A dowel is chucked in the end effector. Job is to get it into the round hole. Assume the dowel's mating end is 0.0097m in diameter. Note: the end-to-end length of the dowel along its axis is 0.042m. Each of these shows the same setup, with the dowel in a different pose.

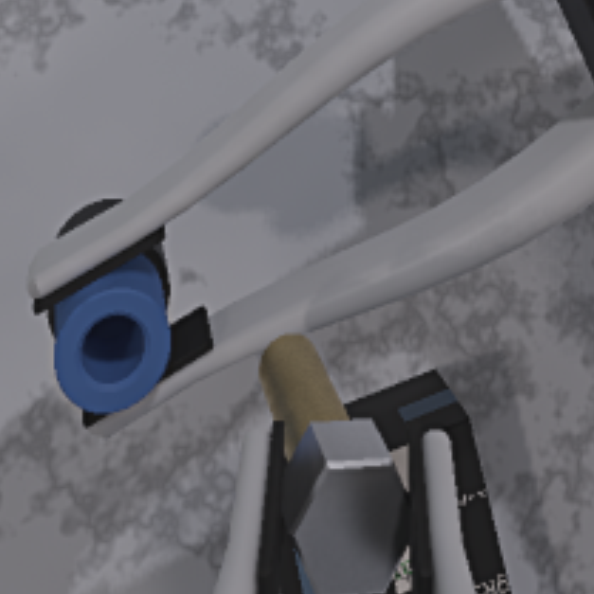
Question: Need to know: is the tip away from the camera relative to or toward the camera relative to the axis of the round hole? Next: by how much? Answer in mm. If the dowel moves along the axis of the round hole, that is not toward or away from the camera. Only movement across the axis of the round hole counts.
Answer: 7 mm away

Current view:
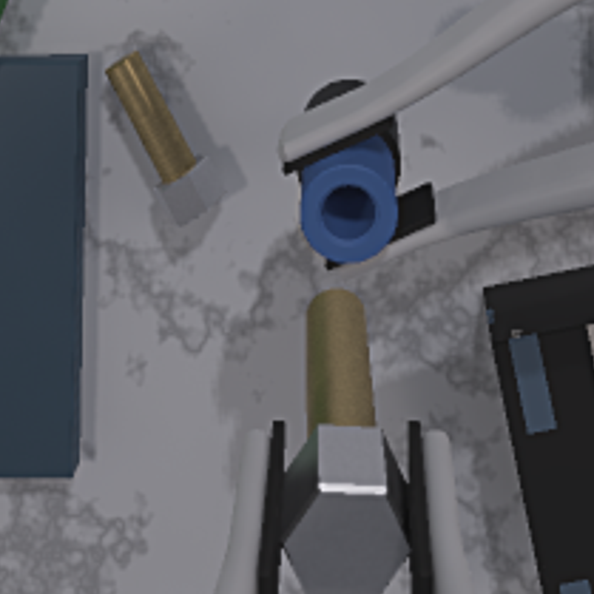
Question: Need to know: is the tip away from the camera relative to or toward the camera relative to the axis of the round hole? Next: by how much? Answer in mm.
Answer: 1 mm away

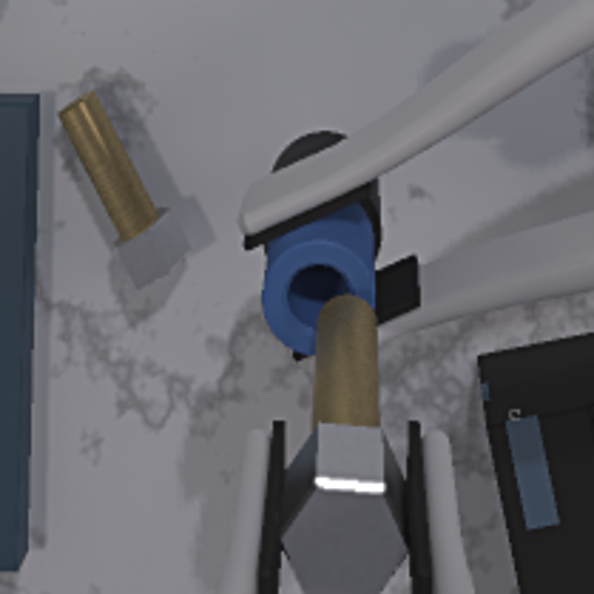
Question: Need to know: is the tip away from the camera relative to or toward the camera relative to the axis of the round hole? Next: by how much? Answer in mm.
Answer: 3 mm away
